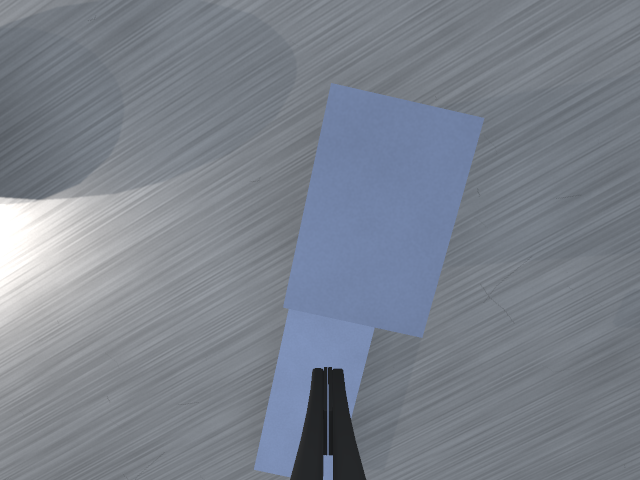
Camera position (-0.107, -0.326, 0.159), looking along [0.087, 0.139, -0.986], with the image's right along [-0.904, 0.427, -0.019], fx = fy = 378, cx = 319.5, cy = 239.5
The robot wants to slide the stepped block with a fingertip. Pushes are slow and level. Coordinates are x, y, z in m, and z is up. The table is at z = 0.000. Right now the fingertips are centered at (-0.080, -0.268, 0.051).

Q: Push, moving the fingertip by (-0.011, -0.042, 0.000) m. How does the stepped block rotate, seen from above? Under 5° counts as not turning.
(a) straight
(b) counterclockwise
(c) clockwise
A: c
